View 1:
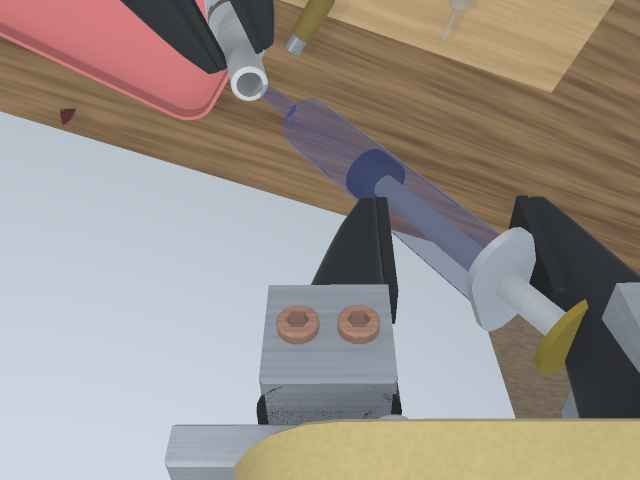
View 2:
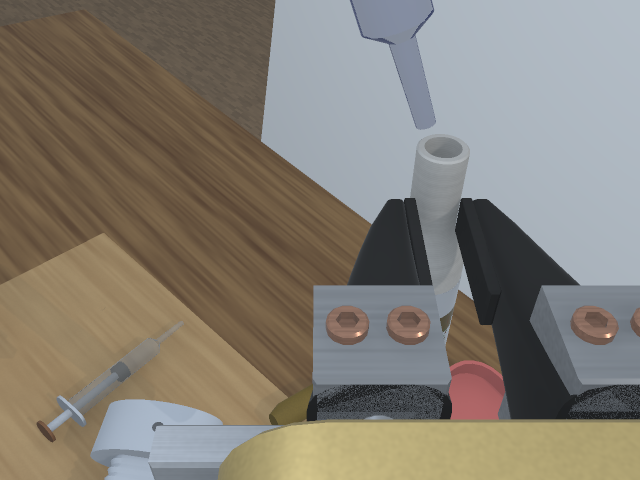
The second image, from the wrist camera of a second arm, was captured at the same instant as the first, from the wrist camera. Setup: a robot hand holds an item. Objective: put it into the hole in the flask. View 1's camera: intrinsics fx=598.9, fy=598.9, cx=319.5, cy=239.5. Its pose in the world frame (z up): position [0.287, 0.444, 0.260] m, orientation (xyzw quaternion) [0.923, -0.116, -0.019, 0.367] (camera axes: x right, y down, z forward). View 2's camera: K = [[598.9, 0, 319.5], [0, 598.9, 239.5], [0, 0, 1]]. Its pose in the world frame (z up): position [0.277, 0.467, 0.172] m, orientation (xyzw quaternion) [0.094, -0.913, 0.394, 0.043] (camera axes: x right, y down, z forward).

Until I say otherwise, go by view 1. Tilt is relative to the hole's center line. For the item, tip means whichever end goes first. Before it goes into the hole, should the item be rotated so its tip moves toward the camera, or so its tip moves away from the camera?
It should be rotated so its tip moves away from the camera.
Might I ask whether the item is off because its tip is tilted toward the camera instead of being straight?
Yes
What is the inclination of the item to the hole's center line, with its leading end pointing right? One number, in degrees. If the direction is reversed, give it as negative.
-21
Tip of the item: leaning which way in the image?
Left
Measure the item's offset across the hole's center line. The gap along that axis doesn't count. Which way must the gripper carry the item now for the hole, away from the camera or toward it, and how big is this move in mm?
Toward the camera, 1.0 mm.
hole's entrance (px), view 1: (249, 84)
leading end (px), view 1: (266, 91)
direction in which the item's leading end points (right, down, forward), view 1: [-0.55, -0.55, 0.63]
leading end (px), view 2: (425, 124)
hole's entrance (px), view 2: (443, 147)
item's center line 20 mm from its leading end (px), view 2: (397, 22)
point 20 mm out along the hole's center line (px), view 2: (460, 48)
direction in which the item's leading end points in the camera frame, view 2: [0.34, 0.78, 0.53]
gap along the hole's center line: 4.0 mm
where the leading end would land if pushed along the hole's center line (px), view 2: (423, 142)
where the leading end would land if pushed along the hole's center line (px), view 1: (264, 84)
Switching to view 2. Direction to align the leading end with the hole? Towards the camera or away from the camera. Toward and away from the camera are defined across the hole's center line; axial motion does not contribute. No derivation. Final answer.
towards
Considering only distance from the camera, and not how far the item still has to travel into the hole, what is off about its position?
It is too far from the camera
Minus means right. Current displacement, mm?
3.9 mm
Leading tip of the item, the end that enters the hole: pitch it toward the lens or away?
Away
